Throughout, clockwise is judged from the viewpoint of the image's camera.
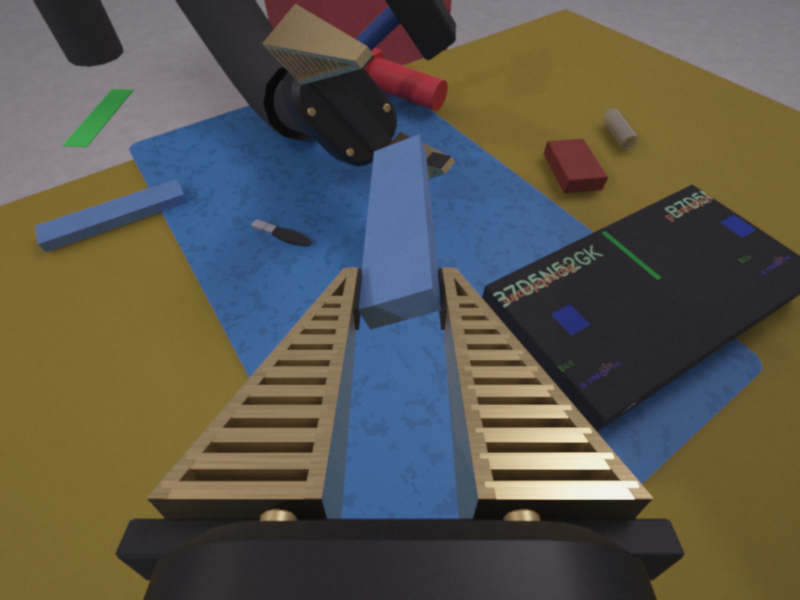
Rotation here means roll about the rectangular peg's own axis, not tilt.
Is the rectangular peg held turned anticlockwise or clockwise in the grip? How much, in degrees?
Anticlockwise, 21.5°
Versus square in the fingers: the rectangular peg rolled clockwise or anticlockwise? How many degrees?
Anticlockwise, 21.5°
